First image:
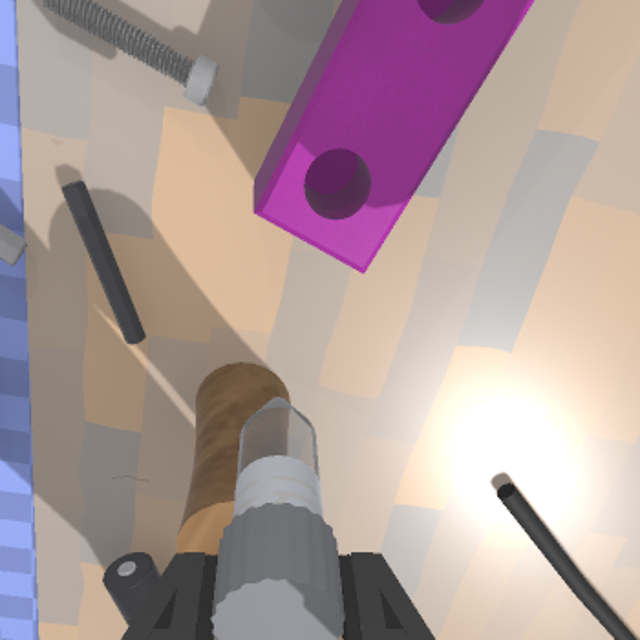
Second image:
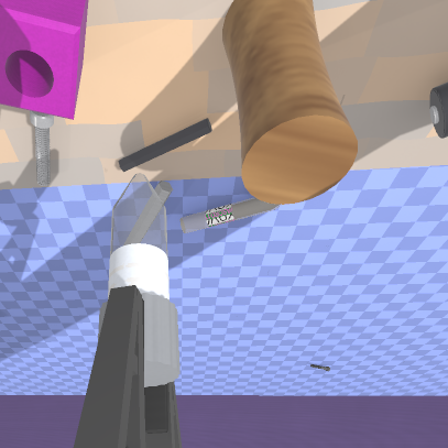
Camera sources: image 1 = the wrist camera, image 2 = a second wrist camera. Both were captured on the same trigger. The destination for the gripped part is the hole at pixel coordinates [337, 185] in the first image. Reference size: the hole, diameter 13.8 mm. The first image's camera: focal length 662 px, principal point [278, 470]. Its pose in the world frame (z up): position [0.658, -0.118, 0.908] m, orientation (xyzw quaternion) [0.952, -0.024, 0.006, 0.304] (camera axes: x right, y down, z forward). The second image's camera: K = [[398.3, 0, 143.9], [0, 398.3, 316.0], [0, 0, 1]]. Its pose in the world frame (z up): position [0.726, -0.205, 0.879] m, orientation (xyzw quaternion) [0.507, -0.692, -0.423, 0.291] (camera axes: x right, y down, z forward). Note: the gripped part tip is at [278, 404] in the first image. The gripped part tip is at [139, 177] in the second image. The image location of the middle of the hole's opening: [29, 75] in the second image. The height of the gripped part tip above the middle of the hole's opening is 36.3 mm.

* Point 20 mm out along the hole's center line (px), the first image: [348, 210]
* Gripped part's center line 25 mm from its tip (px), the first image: [278, 487]
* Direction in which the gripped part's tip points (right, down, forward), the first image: [0.00, -0.59, 0.80]
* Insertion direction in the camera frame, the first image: [-0.03, -0.58, 0.82]
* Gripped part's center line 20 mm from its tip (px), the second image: [139, 240]
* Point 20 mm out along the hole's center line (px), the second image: [17, 119]
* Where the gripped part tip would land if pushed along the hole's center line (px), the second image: [143, 90]
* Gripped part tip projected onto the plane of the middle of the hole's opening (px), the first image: [274, 326]
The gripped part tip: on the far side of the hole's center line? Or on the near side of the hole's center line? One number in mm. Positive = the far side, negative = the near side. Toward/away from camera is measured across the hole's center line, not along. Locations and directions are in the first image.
+27.4
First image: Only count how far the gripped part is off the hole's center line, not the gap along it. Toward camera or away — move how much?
27.4 mm toward the camera.
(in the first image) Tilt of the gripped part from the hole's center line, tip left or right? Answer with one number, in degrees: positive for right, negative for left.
+1.7
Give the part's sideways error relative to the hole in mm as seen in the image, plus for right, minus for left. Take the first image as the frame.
-18.9 mm
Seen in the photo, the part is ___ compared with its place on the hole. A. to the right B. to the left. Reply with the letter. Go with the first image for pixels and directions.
B
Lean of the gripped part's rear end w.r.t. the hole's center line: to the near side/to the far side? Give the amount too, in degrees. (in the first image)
0.8 degrees to the far side
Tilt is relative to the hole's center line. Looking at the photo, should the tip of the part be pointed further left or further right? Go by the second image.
It should be pointed further right.
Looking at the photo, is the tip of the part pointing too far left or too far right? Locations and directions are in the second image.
It's pointing too far left.
